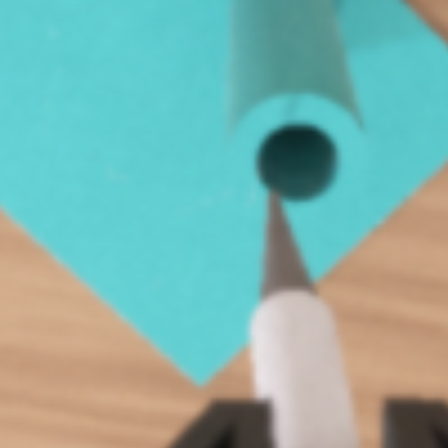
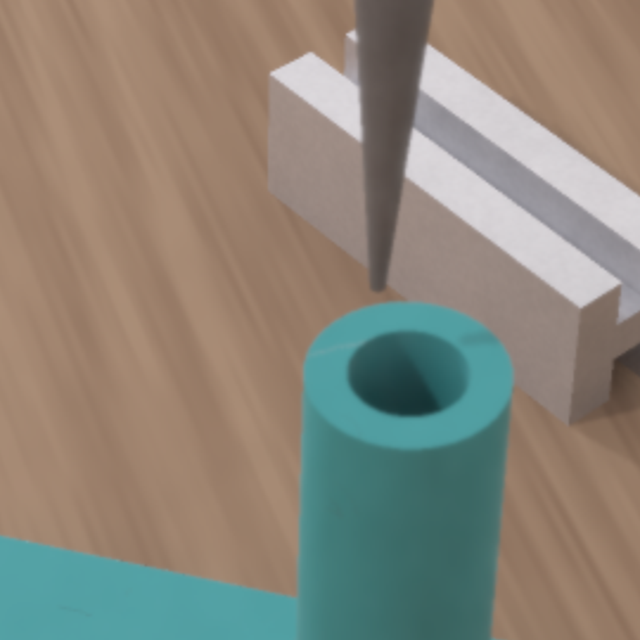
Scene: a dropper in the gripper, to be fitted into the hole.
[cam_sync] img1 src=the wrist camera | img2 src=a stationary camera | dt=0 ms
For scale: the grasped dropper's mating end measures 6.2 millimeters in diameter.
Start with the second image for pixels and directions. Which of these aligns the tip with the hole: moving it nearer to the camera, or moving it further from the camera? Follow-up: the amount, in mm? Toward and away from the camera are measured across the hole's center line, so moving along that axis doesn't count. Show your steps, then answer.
The second image: tip at [377, 286], hole at [408, 373]
The first image: tip at [273, 196], hole at [297, 162]
Let g be the gap along the axis, d the offset away from the second image's camera, and s the offset to the right in the second image
s ≈ -2.7 mm
In the second image it looks 6.3 mm out along the axis: 0.72 g + 0.7 d + 0.01 s = 6.3
In the first image it looks 3.3 mm out along the axis: 0.32 g - 0.59 d - 0.74 s = 3.3
Solving: g = 7.2 mm, d = 1.7 mm
=> nearer, 1.7 mm

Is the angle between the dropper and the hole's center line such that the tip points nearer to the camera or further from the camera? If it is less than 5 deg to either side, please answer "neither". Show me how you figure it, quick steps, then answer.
If it were straight, the dropper would be seen about 47° from end-on
It's seen about 45° from end-on
Its tail end leans 47 - 45 = 2° nearer to the camera, so its tip points further from the camera
=> neither
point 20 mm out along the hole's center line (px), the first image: [304, 227]
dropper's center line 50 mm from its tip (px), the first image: [306, 417]
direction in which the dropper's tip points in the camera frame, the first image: [-0.03, -0.36, 0.93]
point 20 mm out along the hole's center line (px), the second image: [420, 173]
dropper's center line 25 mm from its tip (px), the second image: [392, 30]
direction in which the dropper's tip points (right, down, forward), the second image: [-0.11, 0.76, 0.64]
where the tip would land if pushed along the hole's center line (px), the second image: [374, 356]
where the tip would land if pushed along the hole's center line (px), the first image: [271, 174]

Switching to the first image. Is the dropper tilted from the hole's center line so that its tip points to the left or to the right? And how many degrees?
left, 2 deg

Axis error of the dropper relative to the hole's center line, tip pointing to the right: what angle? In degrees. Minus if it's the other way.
-2
